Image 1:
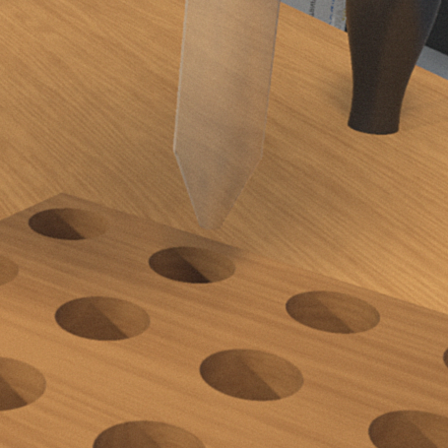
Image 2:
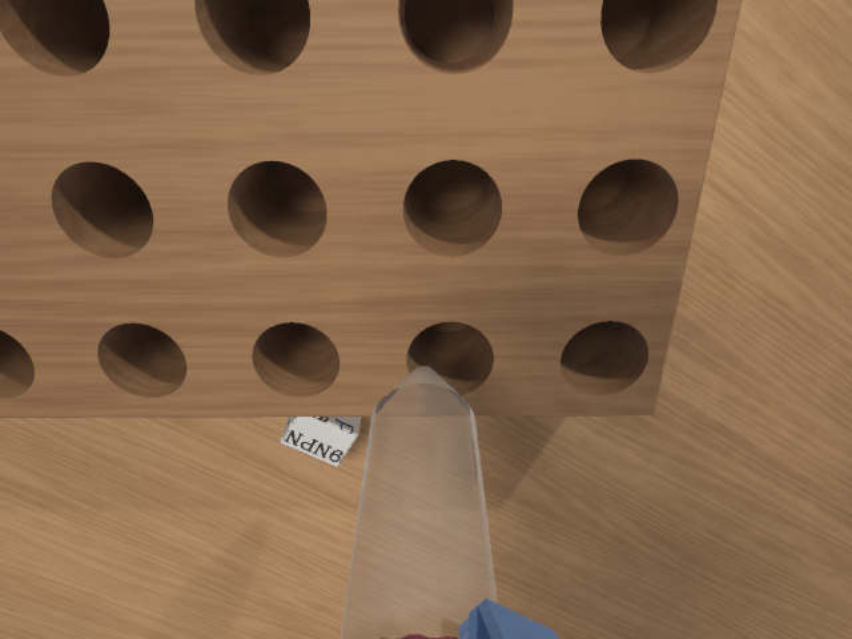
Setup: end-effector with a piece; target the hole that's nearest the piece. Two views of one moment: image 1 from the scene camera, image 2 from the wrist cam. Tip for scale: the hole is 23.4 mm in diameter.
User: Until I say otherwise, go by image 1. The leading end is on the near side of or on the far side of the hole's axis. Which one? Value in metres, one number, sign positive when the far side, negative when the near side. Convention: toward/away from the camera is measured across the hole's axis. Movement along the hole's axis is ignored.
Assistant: -0.0075

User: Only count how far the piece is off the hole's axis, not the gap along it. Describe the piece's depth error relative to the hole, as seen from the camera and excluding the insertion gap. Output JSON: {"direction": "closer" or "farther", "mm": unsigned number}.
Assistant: {"direction": "closer", "mm": 7.5}

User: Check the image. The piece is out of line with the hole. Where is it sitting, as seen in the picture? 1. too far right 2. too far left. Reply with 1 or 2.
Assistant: 1

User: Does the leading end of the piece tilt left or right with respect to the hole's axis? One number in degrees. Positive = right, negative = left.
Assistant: 0
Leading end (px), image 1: (210, 225)
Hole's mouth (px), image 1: (191, 264)
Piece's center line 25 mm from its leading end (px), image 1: (219, 133)
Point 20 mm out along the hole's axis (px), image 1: (198, 195)
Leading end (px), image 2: (423, 375)
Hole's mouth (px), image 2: (450, 360)
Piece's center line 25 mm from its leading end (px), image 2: (423, 442)
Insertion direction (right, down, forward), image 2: [0.00, -0.46, 0.89]
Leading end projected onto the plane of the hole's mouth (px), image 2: (423, 345)
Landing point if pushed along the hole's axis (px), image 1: (205, 277)

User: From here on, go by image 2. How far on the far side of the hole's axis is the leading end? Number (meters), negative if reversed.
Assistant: -0.0049
